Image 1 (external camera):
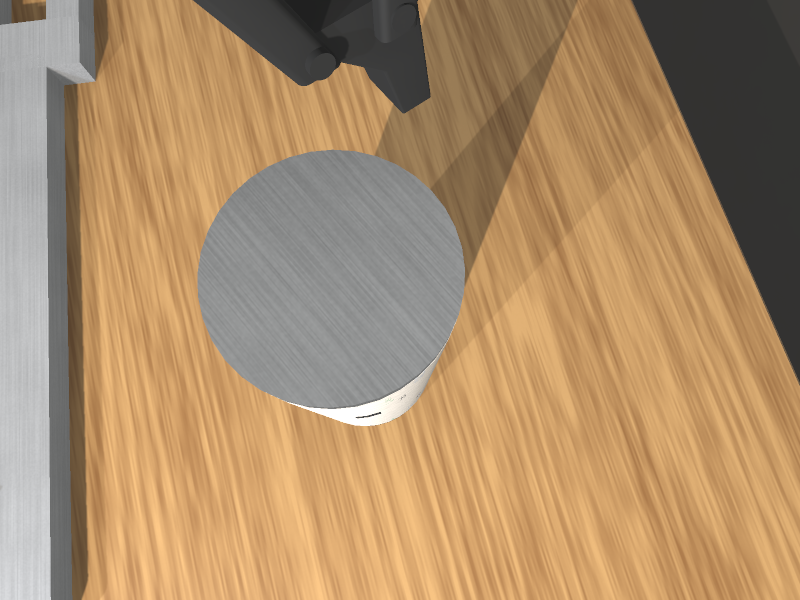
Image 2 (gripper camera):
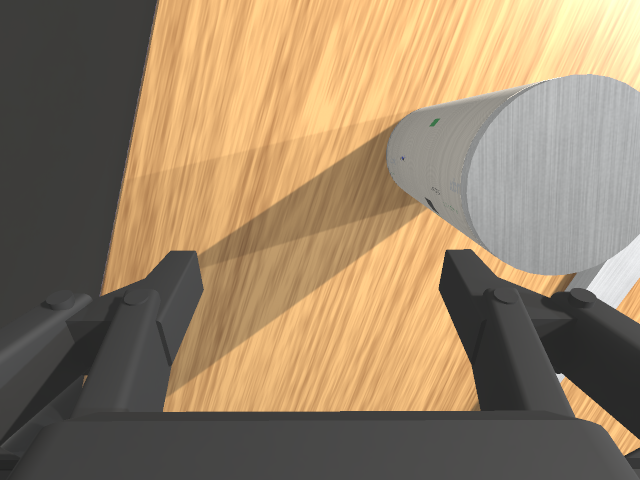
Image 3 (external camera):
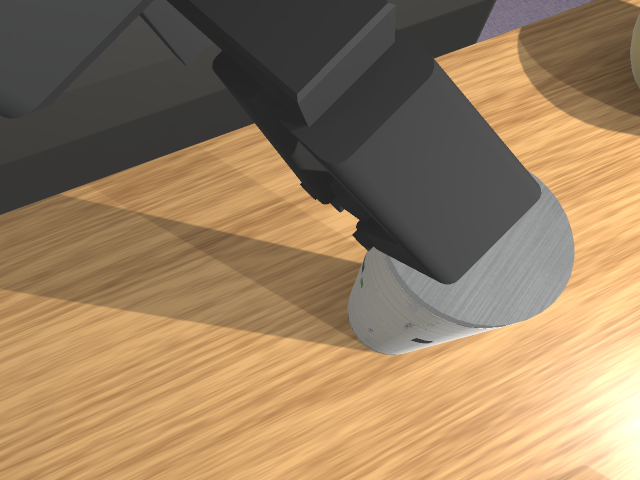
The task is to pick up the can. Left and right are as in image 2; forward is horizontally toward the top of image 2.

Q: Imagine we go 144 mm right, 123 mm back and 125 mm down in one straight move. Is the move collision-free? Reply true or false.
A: true
